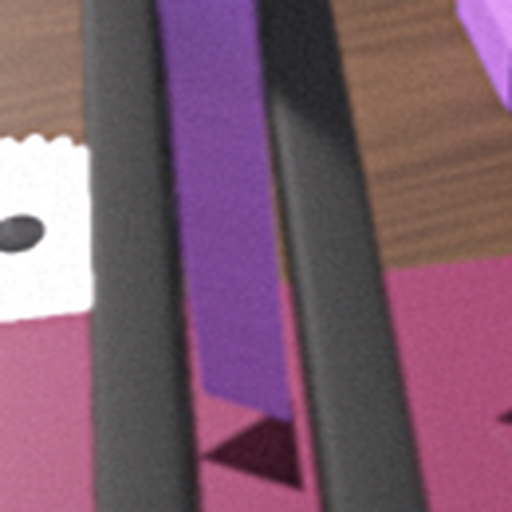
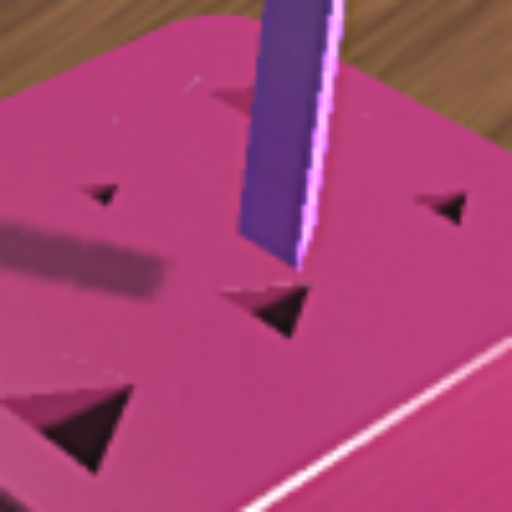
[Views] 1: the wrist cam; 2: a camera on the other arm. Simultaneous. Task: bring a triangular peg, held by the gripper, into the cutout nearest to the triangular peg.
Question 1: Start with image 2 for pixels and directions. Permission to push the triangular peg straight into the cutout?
Yes. It's lined up and straight, so slide it straight in.
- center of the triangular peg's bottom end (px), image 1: (258, 386)
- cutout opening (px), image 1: (265, 449)
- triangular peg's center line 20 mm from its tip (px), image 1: (240, 215)
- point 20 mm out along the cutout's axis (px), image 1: (248, 287)
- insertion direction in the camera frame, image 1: [0.04, 0.78, 0.62]
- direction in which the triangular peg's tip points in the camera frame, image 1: [0.04, 0.78, 0.63]
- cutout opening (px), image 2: (273, 304)
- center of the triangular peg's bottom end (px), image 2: (282, 242)
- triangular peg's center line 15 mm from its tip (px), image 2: (298, 117)
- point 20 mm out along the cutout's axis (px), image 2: (294, 142)
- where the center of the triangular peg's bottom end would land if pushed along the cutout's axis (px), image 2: (274, 305)
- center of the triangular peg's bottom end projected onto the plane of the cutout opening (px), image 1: (265, 447)
